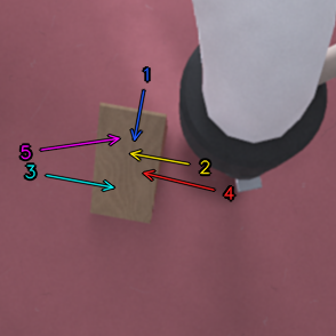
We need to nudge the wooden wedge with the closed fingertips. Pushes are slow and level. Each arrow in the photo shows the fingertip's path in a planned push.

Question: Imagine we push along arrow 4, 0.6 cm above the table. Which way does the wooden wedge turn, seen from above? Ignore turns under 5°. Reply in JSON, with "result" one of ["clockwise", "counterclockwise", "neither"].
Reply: {"result": "clockwise"}
